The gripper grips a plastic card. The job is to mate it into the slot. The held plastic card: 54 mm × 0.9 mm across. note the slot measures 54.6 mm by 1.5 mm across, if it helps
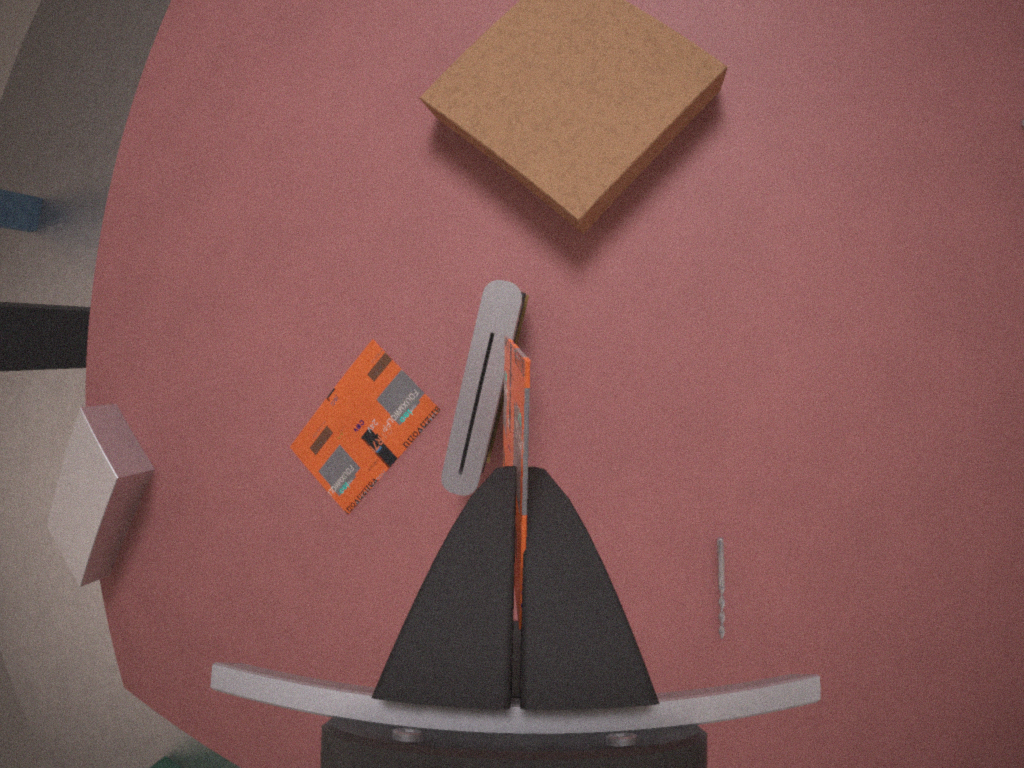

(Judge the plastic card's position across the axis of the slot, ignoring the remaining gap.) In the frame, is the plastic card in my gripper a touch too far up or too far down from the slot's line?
down

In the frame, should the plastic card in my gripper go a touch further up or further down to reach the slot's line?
up

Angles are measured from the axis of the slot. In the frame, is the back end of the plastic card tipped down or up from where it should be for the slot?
down

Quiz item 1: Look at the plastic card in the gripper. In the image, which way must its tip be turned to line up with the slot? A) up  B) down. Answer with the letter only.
B

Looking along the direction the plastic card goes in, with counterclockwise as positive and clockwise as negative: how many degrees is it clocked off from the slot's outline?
13°

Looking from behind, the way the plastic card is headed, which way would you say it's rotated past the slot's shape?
Counterclockwise.
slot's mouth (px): (475, 405)
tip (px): (504, 413)
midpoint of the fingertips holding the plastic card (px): (520, 469)
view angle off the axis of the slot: 10 degrees
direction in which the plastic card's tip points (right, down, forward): [-0.05, -0.15, 0.99]

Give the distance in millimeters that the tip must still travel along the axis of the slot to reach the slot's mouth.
Can't tell exactly from nearly end-on: probably 0 to 15 mm. A side view would settle it.
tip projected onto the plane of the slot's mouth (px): (505, 408)
